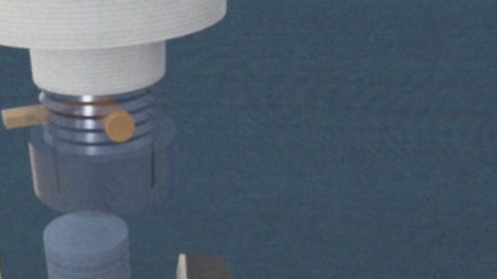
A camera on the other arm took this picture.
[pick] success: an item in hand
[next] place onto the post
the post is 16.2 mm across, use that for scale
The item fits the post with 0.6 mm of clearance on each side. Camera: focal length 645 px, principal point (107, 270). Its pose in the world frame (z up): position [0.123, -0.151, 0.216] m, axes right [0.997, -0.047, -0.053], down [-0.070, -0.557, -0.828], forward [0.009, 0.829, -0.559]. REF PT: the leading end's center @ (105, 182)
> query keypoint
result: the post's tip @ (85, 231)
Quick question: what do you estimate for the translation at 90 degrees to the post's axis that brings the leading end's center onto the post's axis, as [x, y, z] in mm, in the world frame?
[-4.4, 1.7, 0.0]

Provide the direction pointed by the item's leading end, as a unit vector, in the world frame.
[0.00, 0.00, -1.00]

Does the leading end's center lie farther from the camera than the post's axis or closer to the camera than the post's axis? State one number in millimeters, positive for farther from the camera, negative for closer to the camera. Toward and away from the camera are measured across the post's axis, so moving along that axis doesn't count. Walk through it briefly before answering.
Leading end at (105, 182), post at (85, 231)
Gap along the axis ≈ 10.8 mm
Pushed straight on, it lands at (108, 234)
Its miss has a component of 4.7 px closer to the camera
Scale that way ≈ 2.68 px/mm
Offset = 4.7 / 2.68 = 1.8 mm
So: -1.8

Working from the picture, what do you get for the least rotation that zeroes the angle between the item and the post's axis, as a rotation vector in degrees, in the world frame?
[0, 0, 0]

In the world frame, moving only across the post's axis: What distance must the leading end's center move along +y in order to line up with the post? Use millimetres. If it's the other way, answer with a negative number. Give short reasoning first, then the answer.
Move right ≈ -4.4 mm, along [1.00, 0.00, 0.00]
Move farther from the camera ≈ 1.8 mm, along [0.00, 1.00, 0.00]
y: -4.4 × 0.0 + 1.8 × 1.0 = 1.8 mm
So: +1.8

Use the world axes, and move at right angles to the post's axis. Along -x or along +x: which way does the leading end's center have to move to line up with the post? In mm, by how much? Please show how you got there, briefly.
Move right ≈ -4.4 mm, along [1.00, 0.00, 0.00]
Move farther from the camera ≈ 1.8 mm, along [0.00, 1.00, 0.00]
x: -4.4 × 1.0 + 1.8 × 0.0 = -4.4 mm
So: 4.4 mm -x
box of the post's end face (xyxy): [43, 210, 127, 254]
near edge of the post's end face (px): (86, 253)
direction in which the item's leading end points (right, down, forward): [0.05, 0.83, 0.56]
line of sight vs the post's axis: 60°
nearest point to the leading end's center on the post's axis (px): (81, 180)
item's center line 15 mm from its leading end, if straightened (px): (100, 101)
